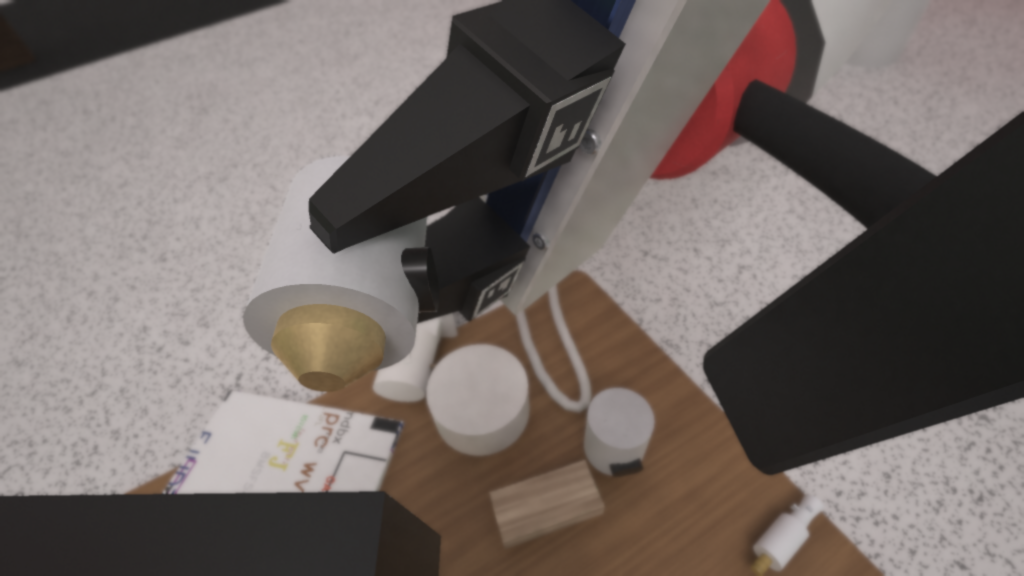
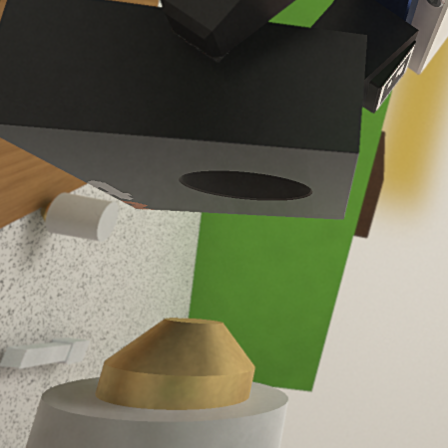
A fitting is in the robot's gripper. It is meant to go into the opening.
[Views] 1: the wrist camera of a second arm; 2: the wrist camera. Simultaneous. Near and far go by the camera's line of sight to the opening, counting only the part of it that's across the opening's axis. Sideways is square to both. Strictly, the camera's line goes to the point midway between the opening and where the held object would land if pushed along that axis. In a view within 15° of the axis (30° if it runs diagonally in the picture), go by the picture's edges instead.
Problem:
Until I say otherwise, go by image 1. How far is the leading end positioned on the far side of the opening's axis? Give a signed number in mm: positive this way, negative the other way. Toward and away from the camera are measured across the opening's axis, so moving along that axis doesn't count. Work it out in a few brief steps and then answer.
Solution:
Image 1: leading end at [322, 382], opening at [241, 515]
Image 2: leading end at [194, 320], opening at [248, 187]
Let g be the gap along the axis, d the offset away from image 1's camera, and s the offset to the right in image 1
s ≈ 6.1 mm
In image 1 it looks 19.2 mm out along the axis: 0.99 g - 0.12 d = 19.2
In image 2 it looks -4.4 mm across the axis (right is positive): -0.82 d - 0.58 s = -4.4
Solving: g = 19.5 mm, d = 1.1 mm
So: 1.1
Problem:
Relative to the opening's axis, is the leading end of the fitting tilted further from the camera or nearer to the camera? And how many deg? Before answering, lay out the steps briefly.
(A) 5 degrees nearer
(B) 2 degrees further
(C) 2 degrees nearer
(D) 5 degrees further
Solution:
Leading end at [322, 382]
20 mm back along its center line: [344, 281]
If it were straight, that would be at [345, 275]
The difference has a component of 5.5 px further from the camera
At about 2.97 px/mm, that's 5.5 / 2.97 = 1.9 mm
Its back end leans asin(1.9 / 20) = 5° that way, so its leading end points nearer to the camera
So: A
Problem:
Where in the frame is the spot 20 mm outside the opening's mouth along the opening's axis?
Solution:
[281, 370]
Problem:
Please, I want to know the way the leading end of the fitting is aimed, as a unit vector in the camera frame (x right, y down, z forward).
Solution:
[0.04, 0.79, -0.61]
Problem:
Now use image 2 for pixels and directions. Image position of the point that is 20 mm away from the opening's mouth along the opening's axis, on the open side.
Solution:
[230, 324]
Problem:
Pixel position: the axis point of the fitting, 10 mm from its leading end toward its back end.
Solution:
[174, 404]
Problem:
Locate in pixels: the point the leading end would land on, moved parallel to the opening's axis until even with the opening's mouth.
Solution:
[216, 177]
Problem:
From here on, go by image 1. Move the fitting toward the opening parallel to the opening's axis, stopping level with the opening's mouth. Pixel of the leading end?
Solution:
[292, 519]
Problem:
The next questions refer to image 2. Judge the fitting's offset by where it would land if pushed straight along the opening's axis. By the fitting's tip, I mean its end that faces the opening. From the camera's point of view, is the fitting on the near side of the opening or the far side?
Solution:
The near side.
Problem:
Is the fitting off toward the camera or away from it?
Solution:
toward
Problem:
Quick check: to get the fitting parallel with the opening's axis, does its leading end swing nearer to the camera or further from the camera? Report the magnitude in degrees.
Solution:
Further, 3 degrees
